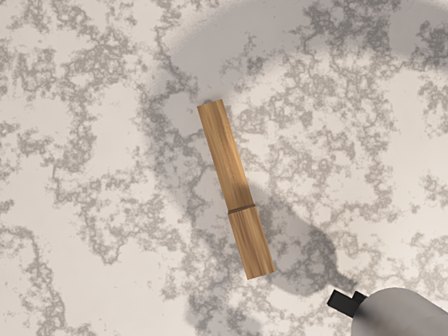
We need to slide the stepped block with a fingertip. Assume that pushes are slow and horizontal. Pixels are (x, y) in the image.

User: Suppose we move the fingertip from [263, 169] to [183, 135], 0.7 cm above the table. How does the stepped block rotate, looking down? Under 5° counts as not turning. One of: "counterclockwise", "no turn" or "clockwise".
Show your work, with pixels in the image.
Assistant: In the image, it goes mostly left.
The center of mass is at [242, 212].
The push's line passes above the center of mass.
Pushing left, above the center of mass, turns it counterclockwise.
Answer: counterclockwise
